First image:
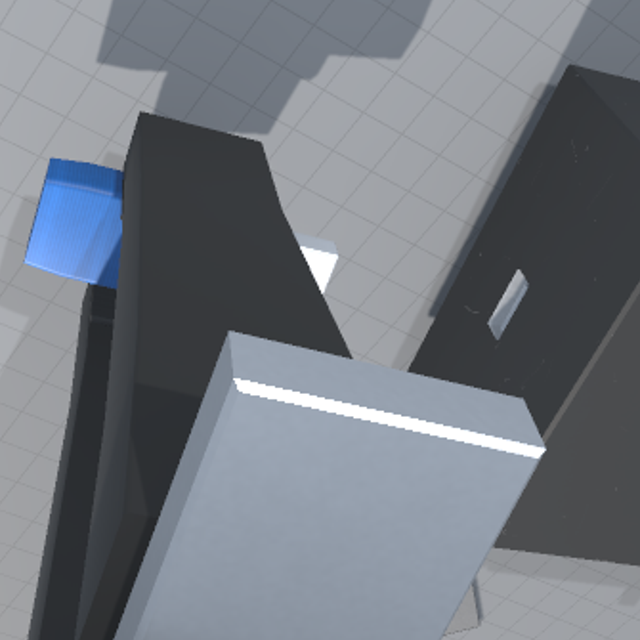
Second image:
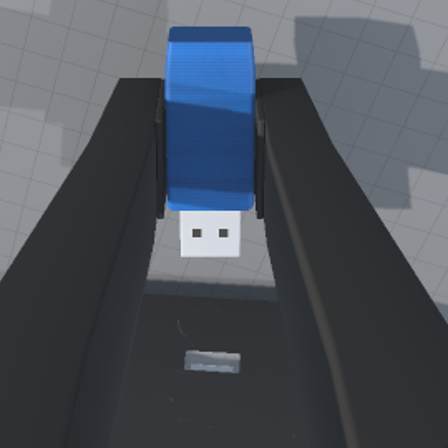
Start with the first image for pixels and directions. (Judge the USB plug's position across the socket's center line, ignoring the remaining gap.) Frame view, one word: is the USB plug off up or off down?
down
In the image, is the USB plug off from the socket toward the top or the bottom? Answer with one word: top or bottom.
bottom
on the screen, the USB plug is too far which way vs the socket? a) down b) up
a
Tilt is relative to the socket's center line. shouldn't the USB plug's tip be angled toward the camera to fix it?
no
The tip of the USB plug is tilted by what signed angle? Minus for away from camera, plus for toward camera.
+6°
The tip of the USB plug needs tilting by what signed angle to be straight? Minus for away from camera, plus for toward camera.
-6°
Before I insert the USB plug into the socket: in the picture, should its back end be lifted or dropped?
Dropped
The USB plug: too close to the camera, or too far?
Too close
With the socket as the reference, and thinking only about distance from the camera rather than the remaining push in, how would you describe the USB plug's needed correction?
Further from the camera
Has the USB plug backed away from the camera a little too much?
No
